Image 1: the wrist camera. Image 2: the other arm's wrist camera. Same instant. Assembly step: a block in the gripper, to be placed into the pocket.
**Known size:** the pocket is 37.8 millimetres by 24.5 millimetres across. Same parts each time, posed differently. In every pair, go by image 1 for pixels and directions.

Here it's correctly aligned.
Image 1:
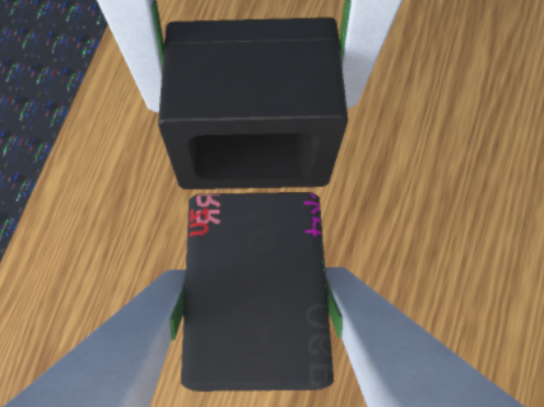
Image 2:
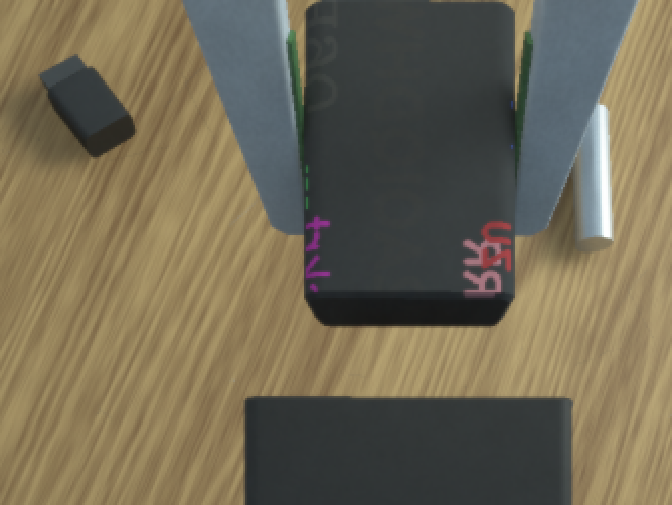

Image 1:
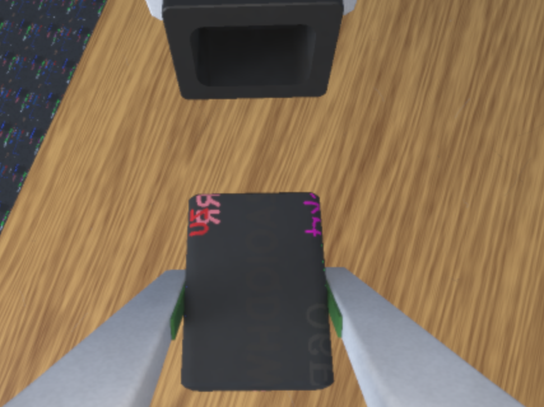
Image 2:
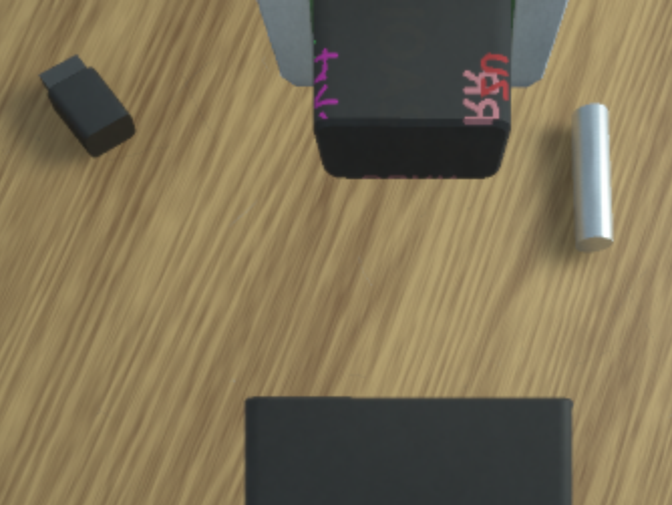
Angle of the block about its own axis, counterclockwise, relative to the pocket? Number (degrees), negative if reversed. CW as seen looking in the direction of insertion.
0

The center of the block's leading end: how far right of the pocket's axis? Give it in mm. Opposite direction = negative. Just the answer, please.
-0.4

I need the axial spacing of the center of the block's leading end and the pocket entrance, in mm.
49.7 mm

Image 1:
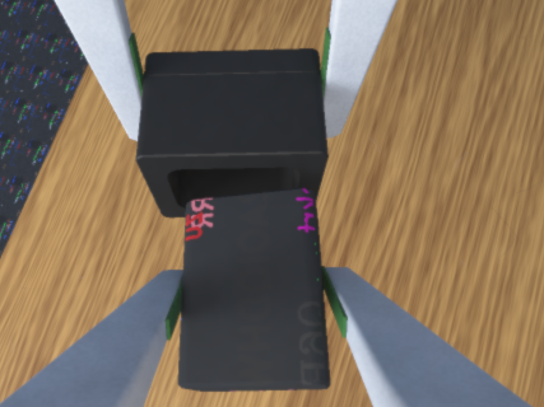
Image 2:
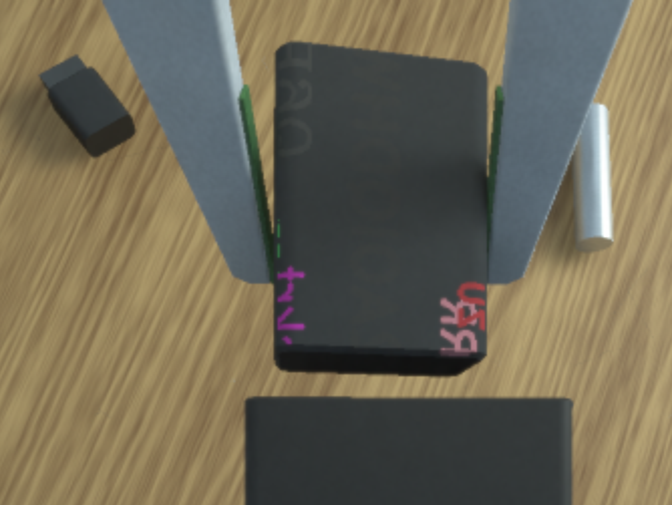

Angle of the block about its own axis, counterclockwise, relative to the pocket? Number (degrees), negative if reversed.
10

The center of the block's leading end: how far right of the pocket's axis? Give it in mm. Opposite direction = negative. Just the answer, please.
5.7

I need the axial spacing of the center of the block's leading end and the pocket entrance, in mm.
7.7 mm

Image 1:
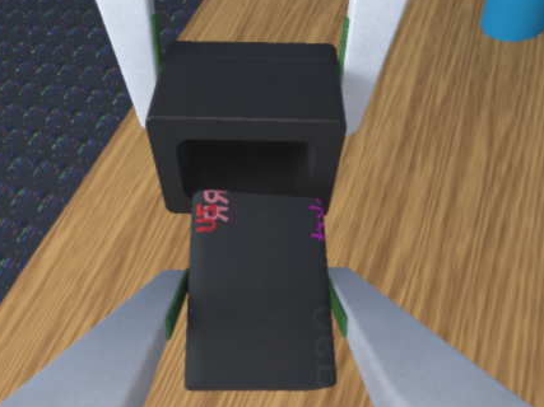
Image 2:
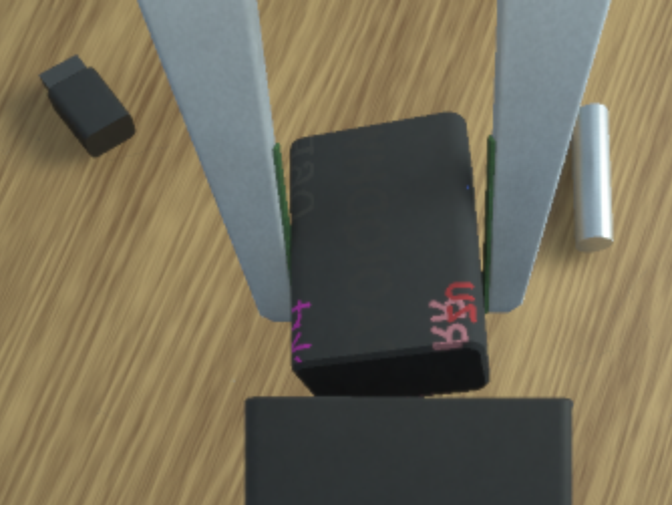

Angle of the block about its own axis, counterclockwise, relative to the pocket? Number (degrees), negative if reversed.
-10

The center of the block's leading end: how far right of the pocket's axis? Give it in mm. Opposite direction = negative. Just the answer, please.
3.0

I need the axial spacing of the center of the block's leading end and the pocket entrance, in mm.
6.7 mm

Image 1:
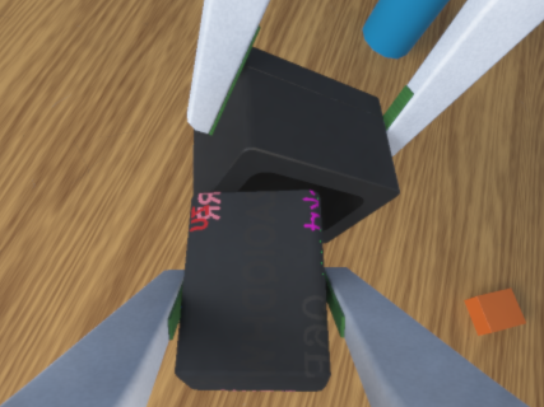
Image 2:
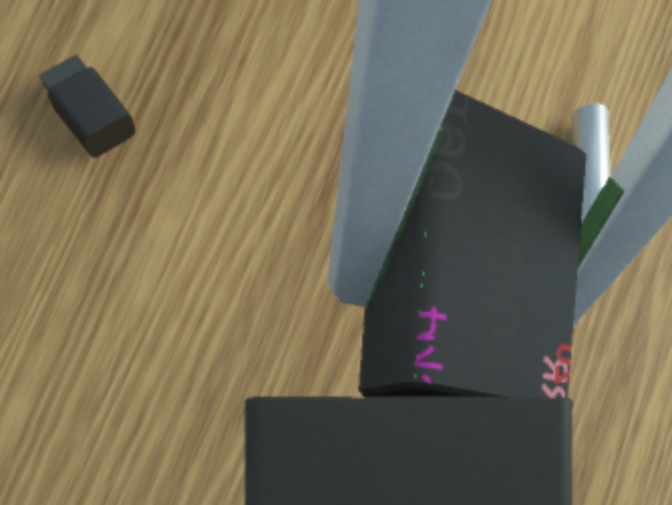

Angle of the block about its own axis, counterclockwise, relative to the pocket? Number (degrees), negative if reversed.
32

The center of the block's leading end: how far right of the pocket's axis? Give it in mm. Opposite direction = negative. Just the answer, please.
-11.0

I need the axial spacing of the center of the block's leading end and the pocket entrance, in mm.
1.6 mm

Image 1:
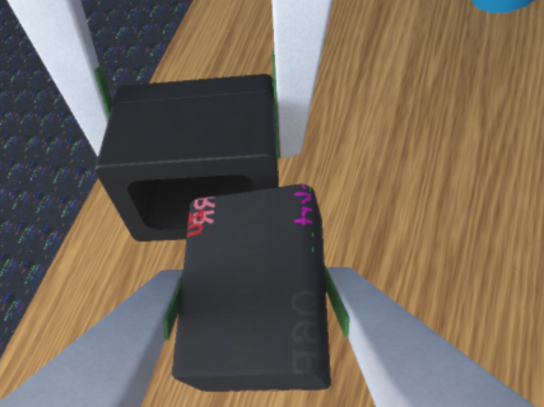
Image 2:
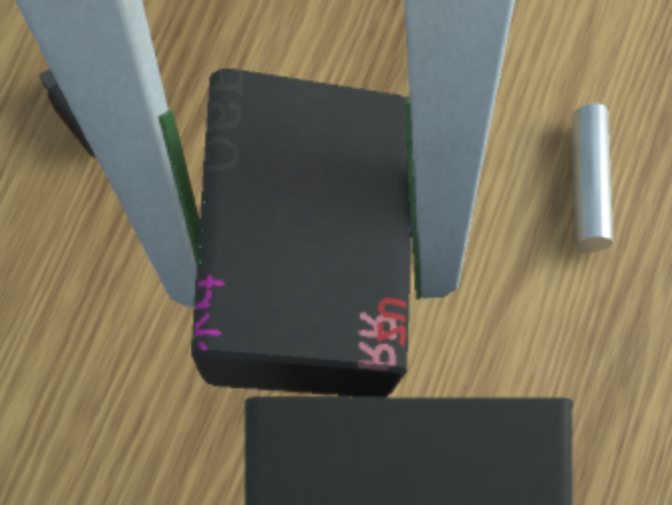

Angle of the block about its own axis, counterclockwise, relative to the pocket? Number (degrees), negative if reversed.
10

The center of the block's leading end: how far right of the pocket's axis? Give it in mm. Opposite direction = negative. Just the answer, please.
18.7

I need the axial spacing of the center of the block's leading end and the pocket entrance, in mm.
5.2 mm
